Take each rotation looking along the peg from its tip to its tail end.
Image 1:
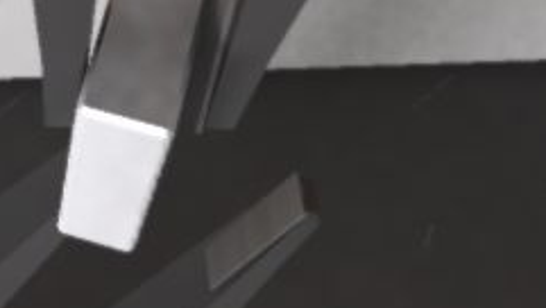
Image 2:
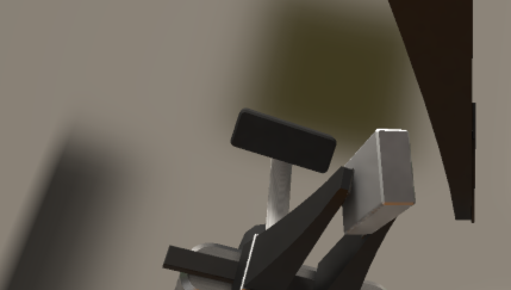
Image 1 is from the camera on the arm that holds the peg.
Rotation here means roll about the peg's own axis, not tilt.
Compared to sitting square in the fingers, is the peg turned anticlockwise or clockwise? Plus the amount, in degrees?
16 deg anticlockwise

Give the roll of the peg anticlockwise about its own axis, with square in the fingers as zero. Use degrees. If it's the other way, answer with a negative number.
+16

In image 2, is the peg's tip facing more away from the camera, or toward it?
toward
